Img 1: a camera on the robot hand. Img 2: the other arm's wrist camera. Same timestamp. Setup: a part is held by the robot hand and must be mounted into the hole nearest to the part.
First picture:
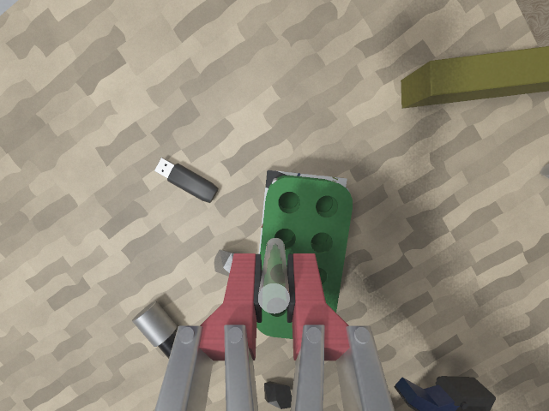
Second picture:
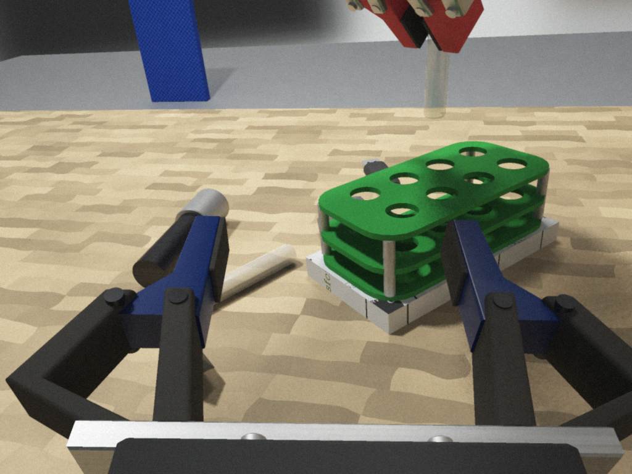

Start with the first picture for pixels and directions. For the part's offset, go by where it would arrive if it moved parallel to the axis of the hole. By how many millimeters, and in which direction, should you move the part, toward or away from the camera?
2.5 mm away from the camera
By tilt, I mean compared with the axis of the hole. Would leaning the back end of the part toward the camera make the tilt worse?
Yes
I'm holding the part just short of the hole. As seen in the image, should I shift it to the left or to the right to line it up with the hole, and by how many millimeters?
To the right, 6.0 mm
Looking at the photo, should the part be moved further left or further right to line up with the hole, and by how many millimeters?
Further right, 6.0 mm
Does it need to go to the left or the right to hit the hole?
right
